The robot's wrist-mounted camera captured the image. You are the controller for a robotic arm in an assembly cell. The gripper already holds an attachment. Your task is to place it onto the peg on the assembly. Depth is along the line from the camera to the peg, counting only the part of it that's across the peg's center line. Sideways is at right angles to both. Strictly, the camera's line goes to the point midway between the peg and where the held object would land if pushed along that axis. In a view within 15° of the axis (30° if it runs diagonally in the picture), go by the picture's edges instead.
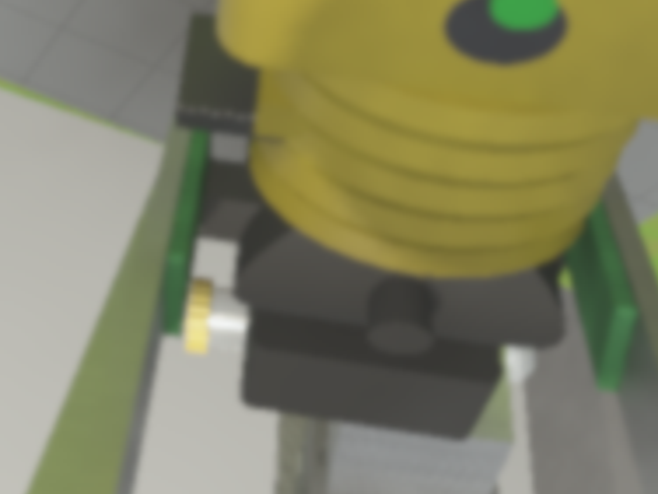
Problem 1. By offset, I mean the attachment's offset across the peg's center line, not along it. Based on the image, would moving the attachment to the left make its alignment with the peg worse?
Yes

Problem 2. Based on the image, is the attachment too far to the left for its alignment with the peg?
Yes

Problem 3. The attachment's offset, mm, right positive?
-11.4 mm

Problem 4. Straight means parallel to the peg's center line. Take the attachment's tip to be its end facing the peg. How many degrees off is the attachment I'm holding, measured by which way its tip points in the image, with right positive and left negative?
-4°

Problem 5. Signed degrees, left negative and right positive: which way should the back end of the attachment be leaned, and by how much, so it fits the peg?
-4°
